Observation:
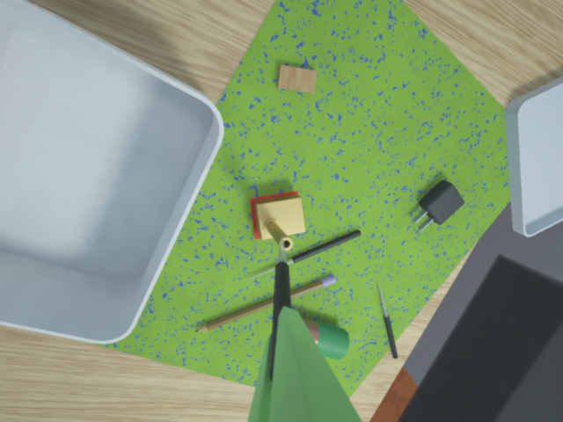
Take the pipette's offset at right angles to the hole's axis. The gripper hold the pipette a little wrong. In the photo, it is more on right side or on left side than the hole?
Left side
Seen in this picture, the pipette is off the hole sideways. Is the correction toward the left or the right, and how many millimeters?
Toward the right, 7.1 mm
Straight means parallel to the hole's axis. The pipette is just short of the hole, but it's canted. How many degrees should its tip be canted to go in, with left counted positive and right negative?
+13°
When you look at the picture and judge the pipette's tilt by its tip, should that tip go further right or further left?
The tip should go further left.
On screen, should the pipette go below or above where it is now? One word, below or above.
below
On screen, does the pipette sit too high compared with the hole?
Yes
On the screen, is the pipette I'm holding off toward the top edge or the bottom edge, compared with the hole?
top
